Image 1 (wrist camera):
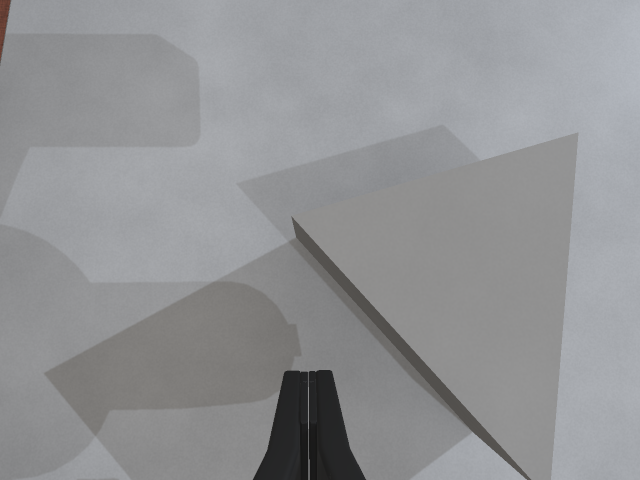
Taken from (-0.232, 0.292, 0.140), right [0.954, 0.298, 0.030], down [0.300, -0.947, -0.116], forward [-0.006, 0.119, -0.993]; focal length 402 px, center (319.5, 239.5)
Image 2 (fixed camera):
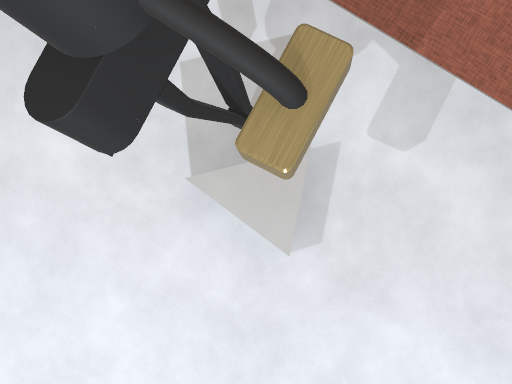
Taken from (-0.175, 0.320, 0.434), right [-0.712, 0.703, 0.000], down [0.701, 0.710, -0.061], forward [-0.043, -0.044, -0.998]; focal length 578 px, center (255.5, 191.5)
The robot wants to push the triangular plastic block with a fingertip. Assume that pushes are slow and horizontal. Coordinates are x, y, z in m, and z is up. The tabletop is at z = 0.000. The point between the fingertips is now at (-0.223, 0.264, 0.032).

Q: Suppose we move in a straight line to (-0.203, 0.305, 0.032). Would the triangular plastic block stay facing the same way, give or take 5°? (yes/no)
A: no

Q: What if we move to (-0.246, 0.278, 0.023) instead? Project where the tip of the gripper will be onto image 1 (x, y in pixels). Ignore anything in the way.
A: (246, 317)

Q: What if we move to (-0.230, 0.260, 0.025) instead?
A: (277, 399)
